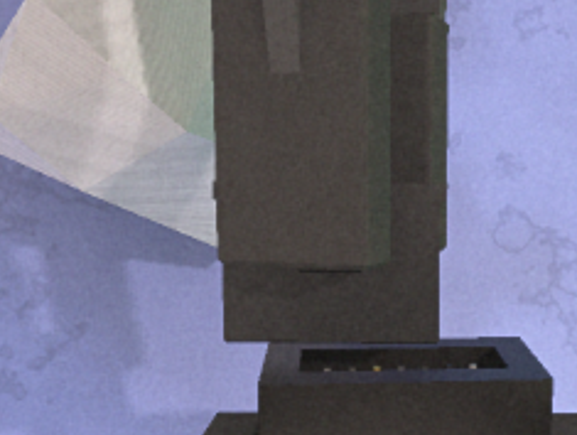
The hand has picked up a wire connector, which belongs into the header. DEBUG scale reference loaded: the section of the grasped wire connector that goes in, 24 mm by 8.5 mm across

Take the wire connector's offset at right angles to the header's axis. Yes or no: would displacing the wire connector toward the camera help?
No
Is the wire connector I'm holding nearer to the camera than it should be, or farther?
It's nearer than it should be.
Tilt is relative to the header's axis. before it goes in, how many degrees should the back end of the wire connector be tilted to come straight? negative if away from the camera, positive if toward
+5°
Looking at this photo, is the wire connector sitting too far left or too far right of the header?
It's sitting too far left.
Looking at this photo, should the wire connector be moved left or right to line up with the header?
It should be moved right.
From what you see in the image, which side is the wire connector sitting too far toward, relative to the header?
The left
